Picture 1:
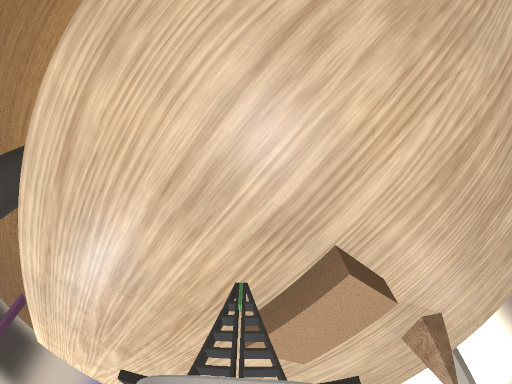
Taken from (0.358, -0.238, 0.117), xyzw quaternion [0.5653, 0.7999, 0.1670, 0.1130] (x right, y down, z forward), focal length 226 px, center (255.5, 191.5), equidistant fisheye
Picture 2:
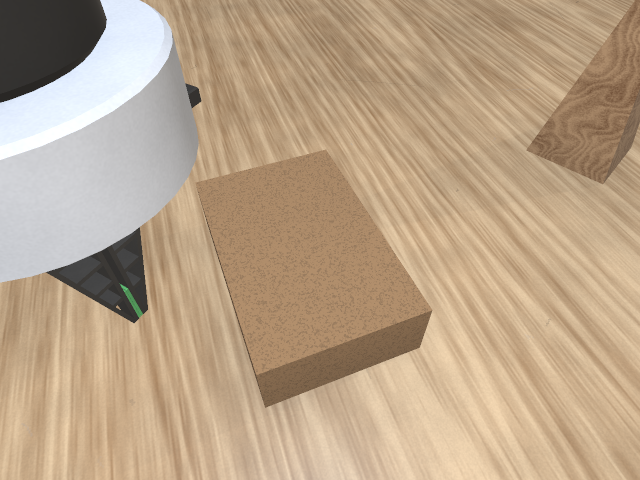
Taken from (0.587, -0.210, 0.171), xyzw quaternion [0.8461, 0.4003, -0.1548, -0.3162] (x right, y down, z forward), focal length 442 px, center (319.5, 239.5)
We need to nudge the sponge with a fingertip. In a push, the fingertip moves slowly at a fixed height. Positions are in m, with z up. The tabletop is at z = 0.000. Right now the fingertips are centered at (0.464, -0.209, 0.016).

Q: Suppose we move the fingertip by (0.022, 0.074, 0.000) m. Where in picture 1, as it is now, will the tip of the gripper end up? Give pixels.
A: (321, 320)

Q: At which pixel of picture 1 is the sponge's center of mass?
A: (318, 317)

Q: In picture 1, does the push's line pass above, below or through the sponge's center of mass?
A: Through it

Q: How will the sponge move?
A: It slides along with almost no turn.

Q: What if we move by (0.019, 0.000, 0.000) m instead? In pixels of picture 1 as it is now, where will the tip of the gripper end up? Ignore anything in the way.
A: (233, 303)

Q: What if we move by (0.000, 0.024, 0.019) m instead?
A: (278, 316)

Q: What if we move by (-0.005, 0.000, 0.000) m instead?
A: (244, 281)

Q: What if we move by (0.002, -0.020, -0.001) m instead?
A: (210, 279)
